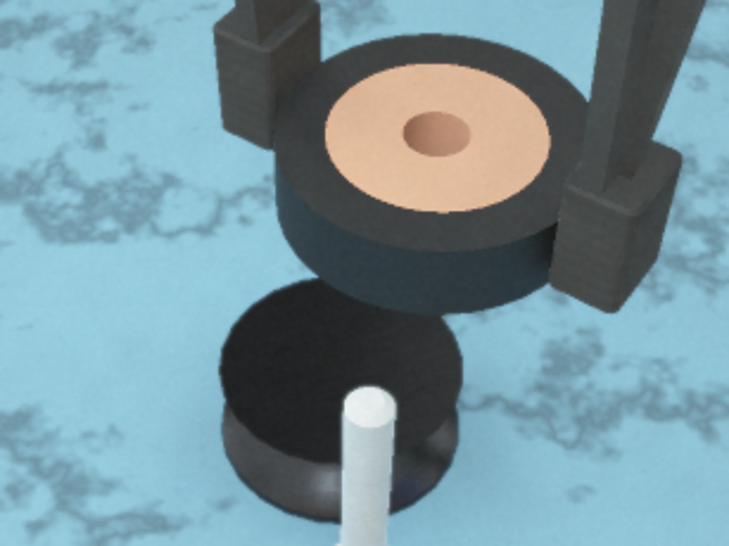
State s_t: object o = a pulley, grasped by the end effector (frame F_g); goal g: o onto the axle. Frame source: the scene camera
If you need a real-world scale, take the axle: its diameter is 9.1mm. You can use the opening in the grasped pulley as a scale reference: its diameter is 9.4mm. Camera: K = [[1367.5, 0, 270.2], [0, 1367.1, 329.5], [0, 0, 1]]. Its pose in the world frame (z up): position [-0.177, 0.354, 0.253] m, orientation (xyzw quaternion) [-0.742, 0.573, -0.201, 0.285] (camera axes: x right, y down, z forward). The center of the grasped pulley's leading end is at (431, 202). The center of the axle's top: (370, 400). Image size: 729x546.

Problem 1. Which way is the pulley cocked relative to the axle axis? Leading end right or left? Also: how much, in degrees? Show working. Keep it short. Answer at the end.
Leading end at (431, 202)
10 mm back along its center line: (435, 150)
If it were straight, that would be at (435, 150)
The difference has a component of 0.0 px left
At about 7.27 px/mm, that's 0.0 / 7.27 = 0.0 mm
Its rear end leans asin(0.0 / 10) = 0° that way
=> 0°
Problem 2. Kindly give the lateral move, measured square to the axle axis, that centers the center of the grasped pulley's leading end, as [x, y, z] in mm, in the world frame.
[3.1, 8.2, 0.0]
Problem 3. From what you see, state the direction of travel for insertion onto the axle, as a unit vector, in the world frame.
[0.00, 0.00, -1.00]
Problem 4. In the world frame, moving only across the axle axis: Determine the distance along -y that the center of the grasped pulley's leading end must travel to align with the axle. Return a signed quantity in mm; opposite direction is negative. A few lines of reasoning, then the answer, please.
Move right ≈ -7.6 mm, along [0.16, -0.99, 0.00]
Move farther from the camera ≈ 4.4 mm, along [0.99, 0.16, 0.00]
y: -7.6 × -0.99 + 4.4 × 0.16 = 8.2 mm
=> -8.2
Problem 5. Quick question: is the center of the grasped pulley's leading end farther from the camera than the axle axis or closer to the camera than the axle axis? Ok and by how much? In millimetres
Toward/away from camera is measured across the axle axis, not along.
4.4 mm closer
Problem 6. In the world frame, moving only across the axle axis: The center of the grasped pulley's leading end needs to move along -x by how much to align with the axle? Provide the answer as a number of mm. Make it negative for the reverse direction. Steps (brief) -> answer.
Move right ≈ -7.6 mm, along [0.16, -0.99, 0.00]
Move farther from the camera ≈ 4.4 mm, along [0.99, 0.16, 0.00]
x: -7.6 × 0.16 + 4.4 × 0.99 = 3.1 mm
=> -3.1
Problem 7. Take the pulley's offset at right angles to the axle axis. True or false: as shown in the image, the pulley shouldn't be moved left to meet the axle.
False
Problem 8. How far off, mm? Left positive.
-7.6 mm
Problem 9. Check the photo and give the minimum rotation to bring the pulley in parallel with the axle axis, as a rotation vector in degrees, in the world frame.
[0, 0, 0]
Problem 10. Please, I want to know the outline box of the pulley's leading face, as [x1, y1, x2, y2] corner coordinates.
[277, 102, 588, 318]
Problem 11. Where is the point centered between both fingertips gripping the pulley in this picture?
(428, 189)
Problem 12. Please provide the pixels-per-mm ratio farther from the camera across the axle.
4.5
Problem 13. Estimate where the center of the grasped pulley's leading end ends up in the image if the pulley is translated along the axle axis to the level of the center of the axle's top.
(412, 423)
